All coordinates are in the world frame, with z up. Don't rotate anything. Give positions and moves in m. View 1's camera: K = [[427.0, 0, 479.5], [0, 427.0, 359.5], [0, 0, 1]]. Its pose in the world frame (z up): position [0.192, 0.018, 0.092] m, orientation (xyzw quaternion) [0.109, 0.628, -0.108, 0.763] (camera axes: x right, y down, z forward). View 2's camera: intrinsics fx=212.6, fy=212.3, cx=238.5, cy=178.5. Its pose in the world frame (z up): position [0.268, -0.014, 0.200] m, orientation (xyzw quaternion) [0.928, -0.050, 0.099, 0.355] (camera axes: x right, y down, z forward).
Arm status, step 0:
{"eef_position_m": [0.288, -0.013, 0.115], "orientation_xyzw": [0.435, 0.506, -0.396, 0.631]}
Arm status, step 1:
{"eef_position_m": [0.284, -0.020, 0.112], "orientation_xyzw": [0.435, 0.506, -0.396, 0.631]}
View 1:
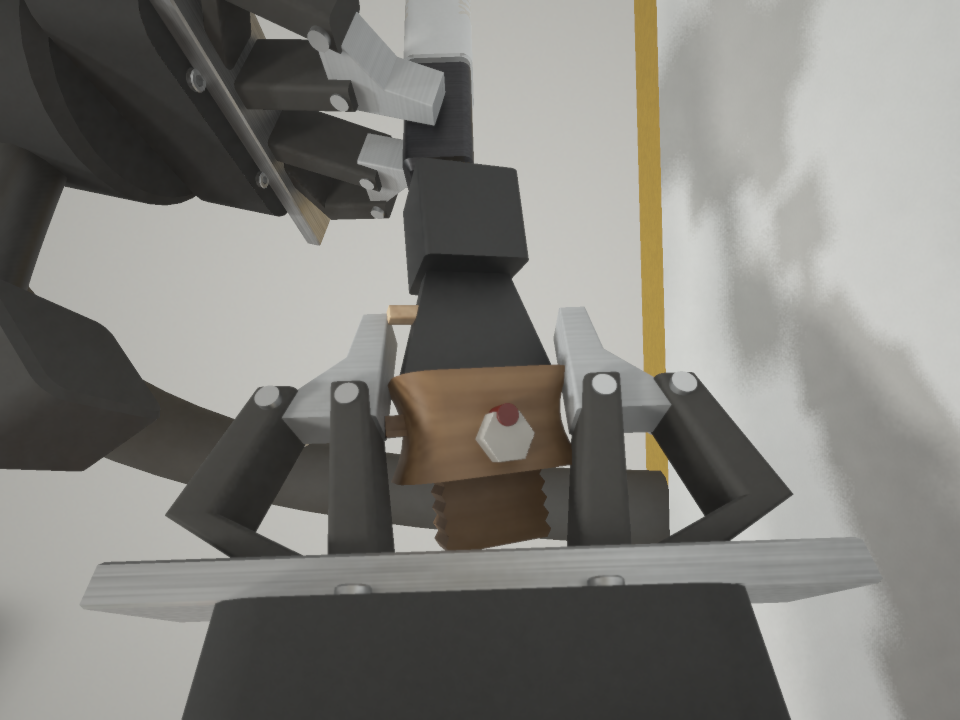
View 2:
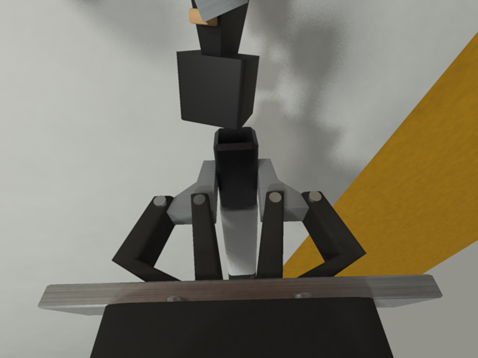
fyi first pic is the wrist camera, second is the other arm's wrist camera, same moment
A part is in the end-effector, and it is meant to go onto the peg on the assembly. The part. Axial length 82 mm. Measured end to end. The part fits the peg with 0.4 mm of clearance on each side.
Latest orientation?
[0.435, 0.506, -0.396, 0.631]
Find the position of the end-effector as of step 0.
[0.288, -0.013, 0.115]
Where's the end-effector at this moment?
[0.284, -0.020, 0.112]
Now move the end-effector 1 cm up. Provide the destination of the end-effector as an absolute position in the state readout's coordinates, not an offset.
[0.284, -0.020, 0.122]
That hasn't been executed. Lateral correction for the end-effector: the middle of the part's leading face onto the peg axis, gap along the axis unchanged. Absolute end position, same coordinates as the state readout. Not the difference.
[0.289, -0.020, 0.118]
